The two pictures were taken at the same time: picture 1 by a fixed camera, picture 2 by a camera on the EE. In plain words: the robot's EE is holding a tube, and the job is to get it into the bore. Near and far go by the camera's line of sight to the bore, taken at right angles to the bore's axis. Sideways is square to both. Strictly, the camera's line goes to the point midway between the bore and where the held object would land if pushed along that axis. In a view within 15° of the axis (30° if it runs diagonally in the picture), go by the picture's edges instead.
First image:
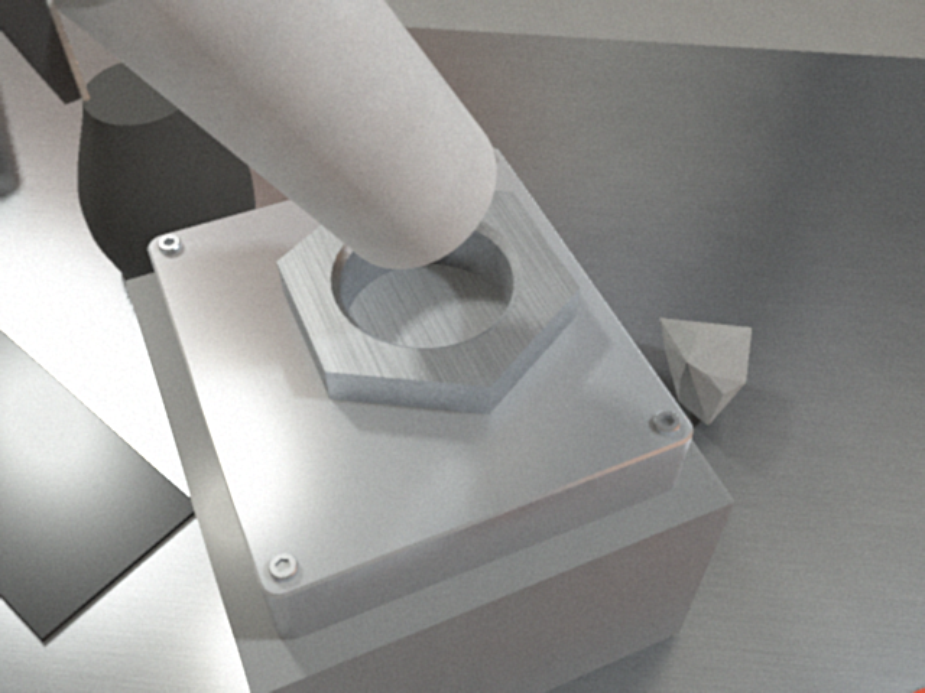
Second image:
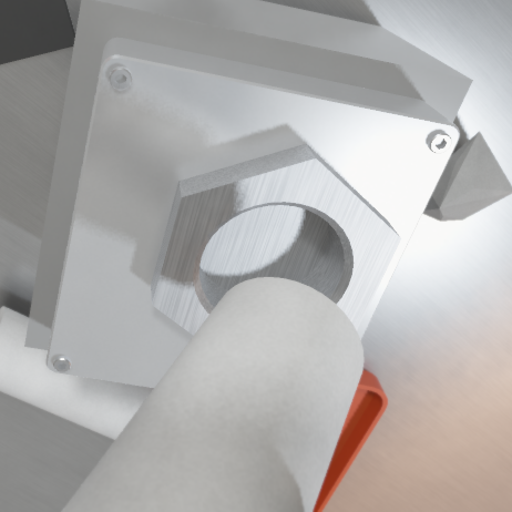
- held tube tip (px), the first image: (415, 188)
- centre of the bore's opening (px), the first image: (426, 274)
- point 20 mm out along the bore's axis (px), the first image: (424, 212)
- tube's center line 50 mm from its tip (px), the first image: (283, 51)
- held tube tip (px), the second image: (284, 343)
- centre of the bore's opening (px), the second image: (272, 272)
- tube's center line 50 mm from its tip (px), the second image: (199, 499)
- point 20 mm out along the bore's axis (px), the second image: (288, 316)
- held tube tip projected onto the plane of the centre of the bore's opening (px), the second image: (261, 276)
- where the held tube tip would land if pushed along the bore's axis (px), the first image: (419, 283)
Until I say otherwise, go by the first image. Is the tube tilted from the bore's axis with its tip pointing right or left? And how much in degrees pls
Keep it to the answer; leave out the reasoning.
right, 24.8°
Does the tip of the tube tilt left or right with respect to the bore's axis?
right
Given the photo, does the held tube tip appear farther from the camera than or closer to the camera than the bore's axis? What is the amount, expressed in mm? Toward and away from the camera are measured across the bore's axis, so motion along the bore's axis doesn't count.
closer, 2.6 mm
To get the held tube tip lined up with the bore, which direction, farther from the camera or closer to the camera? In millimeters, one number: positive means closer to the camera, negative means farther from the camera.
-2.6
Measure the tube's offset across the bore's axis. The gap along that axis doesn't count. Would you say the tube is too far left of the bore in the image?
Yes
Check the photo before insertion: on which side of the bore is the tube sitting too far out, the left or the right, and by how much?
The left, 1.9 mm
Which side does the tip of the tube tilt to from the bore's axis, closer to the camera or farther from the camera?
farther
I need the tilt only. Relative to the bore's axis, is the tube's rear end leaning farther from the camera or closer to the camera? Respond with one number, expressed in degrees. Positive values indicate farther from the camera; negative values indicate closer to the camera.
-17.3
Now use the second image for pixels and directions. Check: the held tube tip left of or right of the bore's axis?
left
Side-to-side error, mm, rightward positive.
-3.2 mm
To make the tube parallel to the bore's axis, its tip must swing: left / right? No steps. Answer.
left
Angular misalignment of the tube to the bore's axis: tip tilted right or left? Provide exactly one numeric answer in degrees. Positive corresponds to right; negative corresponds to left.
27.7
